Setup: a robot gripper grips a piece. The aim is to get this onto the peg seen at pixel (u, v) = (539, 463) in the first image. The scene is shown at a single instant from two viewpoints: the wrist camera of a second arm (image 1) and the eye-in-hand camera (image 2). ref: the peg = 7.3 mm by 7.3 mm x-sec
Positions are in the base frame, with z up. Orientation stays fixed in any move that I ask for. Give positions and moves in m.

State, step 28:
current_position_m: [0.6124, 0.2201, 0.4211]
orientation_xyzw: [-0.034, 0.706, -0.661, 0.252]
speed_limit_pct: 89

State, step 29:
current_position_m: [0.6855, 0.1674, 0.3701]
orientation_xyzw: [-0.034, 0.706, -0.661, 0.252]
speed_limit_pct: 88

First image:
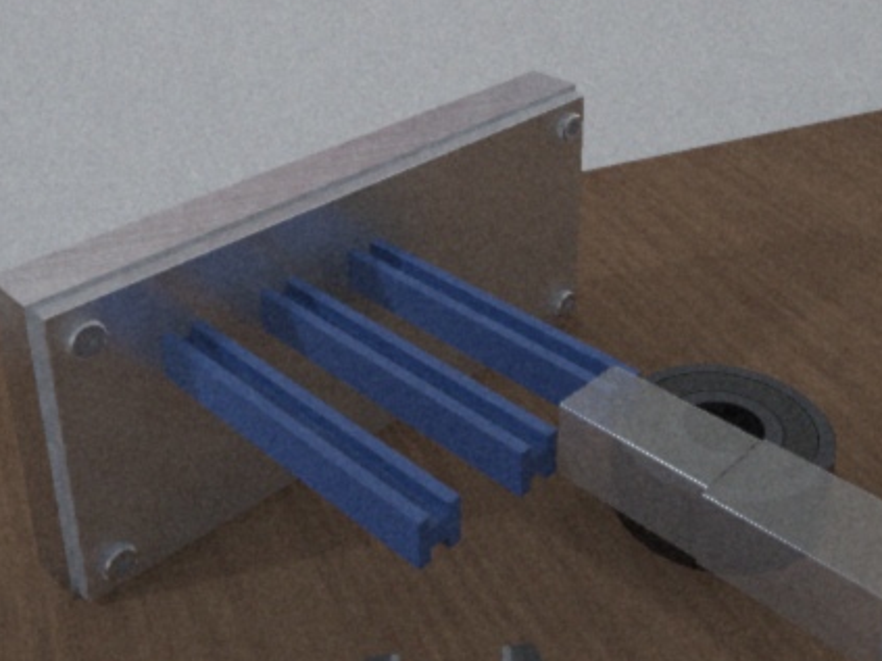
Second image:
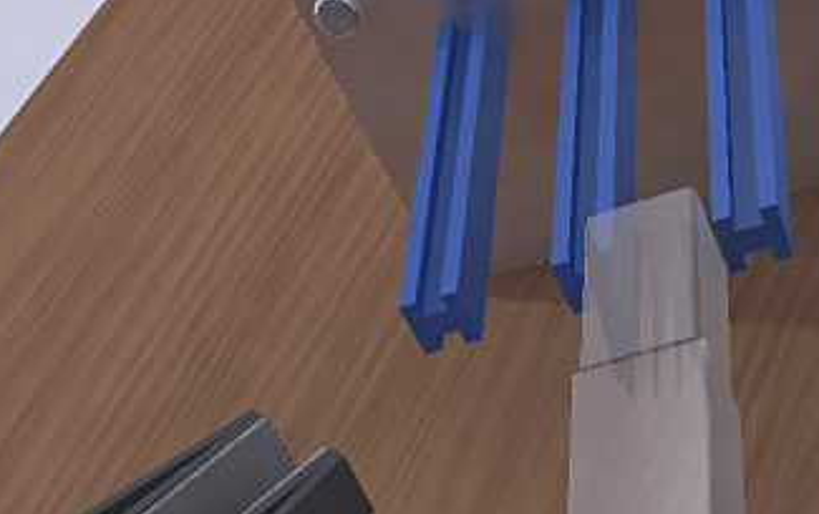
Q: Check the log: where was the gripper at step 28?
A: [0.6124, 0.2201, 0.4211]

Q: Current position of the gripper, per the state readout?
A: [0.6855, 0.1674, 0.3701]
